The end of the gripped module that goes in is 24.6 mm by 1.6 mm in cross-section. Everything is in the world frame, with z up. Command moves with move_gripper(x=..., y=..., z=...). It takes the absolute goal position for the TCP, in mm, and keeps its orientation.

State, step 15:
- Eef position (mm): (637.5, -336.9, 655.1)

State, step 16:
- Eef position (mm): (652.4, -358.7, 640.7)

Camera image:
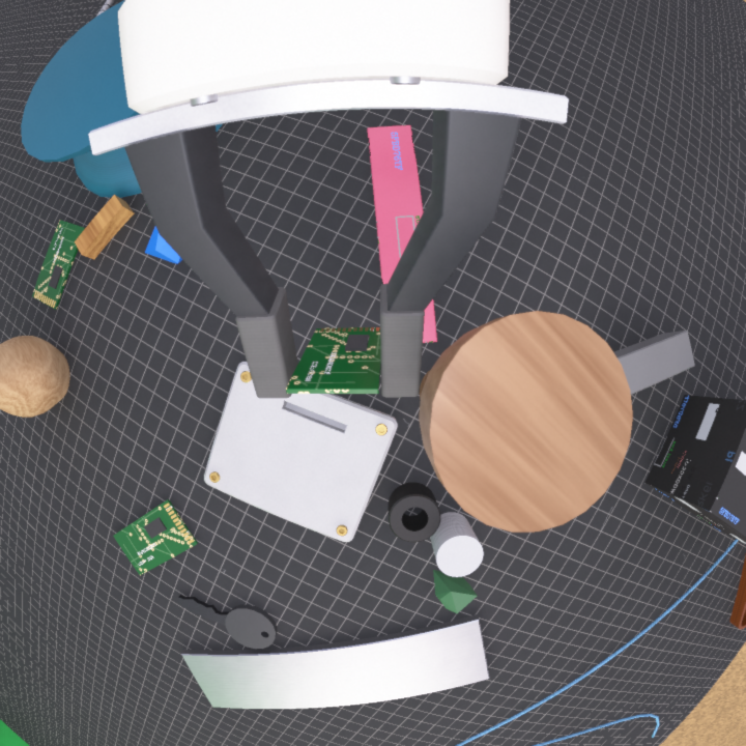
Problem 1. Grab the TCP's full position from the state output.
(652.4, -358.7, 640.7)

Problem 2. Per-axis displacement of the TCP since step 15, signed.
(14.9, -21.8, -14.4)
